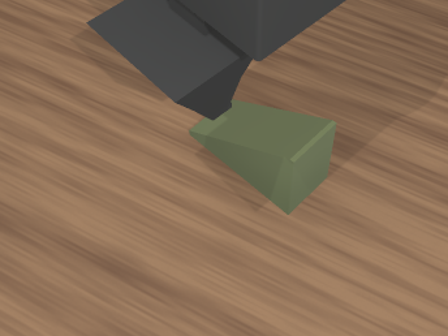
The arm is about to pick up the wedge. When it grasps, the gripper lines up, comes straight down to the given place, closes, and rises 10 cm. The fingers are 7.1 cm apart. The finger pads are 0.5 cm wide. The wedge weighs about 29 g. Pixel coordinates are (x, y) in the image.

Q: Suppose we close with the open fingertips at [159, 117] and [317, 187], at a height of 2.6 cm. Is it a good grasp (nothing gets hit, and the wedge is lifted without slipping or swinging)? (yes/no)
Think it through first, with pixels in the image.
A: Way in: clear.
The fingers overlap it by 1.3 cm from their tips.
They meet a corner or a slope.
That's too steep for friction to hold.
Answer: no
